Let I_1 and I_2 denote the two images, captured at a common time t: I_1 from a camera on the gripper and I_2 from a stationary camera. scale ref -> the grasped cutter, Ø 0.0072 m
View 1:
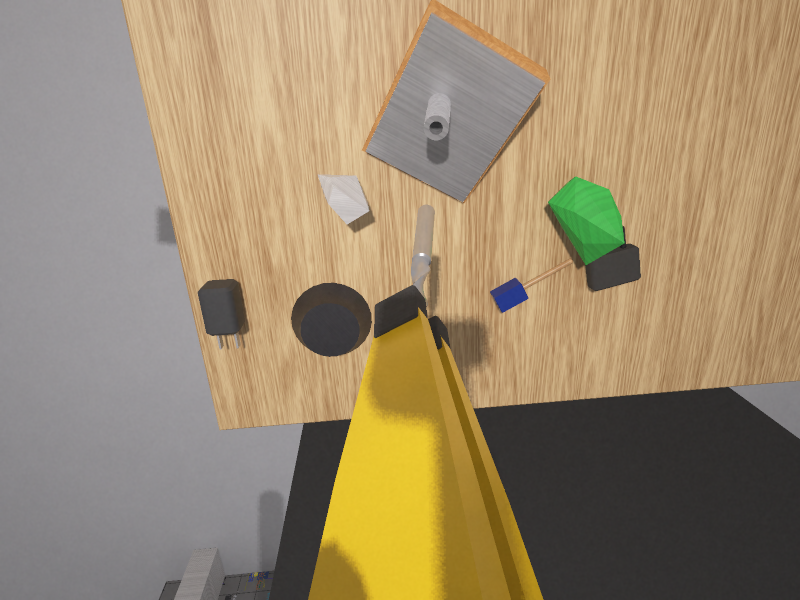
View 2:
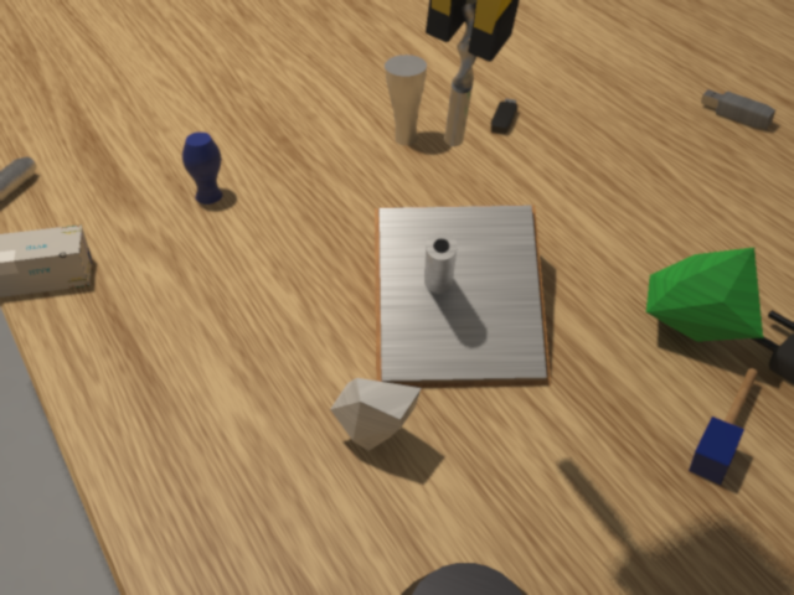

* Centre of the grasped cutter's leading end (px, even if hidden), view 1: x=426, y=211
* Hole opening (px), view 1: x=436, y=128
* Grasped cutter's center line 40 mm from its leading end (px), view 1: x=420, y=270
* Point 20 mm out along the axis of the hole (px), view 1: x=434, y=142
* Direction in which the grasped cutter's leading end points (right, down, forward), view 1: [0.10, -0.68, 0.72]
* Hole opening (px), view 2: x=441, y=245
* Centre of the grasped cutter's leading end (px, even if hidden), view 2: x=453, y=139
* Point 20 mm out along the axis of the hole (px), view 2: x=443, y=225
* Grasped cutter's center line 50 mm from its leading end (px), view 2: x=466, y=54
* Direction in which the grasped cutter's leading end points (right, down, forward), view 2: [-0.02, 0.38, 0.92]
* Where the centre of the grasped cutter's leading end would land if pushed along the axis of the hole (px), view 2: x=444, y=247
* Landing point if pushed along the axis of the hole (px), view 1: x=437, y=130
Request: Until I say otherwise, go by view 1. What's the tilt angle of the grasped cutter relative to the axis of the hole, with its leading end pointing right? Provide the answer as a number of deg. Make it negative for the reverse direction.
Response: -1
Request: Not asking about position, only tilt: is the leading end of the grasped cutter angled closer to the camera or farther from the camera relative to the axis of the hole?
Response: Closer
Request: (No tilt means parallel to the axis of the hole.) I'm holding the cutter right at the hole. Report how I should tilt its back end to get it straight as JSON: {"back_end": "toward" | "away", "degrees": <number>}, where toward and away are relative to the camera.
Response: {"back_end": "toward", "degrees": 2}
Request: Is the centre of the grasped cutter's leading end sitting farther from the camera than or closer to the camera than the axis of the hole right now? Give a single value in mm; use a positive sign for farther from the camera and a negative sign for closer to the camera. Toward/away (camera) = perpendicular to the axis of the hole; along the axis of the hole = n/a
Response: +1.1
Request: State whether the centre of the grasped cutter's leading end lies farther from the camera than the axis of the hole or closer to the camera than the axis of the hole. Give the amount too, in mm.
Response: Farther, 1.1 mm
